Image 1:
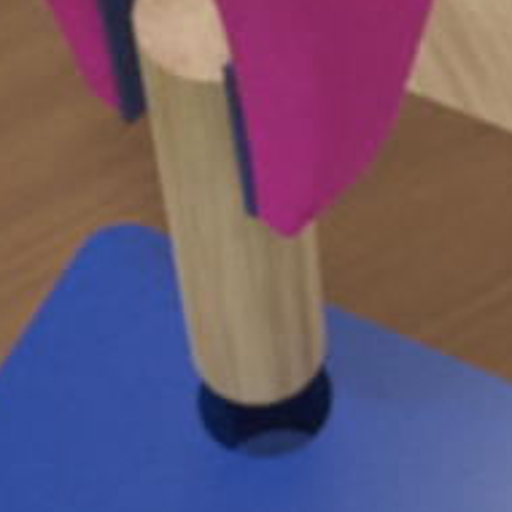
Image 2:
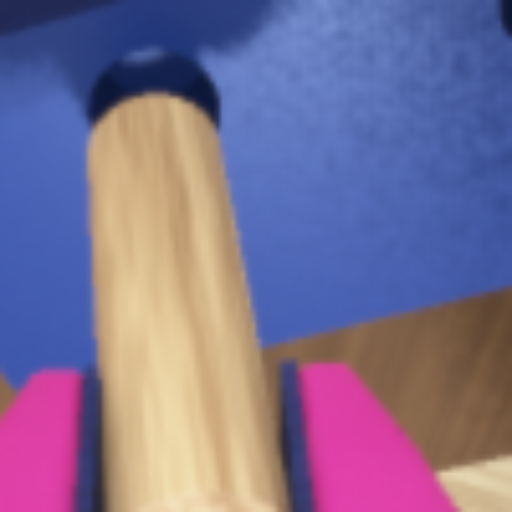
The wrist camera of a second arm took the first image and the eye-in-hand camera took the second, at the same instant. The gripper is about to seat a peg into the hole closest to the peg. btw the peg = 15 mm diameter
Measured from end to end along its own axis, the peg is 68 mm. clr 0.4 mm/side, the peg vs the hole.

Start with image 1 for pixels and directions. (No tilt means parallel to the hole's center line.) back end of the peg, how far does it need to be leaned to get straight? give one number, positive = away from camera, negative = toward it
+4°

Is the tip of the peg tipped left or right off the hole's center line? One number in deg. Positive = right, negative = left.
-1
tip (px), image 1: (258, 342)
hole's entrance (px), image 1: (265, 397)
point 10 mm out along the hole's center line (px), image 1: (257, 354)
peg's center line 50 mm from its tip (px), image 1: (227, 112)
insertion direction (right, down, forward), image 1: [0.06, 0.55, 0.83]
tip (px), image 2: (153, 156)
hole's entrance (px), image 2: (154, 112)
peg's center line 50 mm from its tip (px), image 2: (186, 425)
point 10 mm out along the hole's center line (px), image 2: (154, 150)
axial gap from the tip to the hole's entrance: 12.2 mm
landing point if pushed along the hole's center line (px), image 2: (154, 110)
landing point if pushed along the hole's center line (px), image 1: (266, 395)
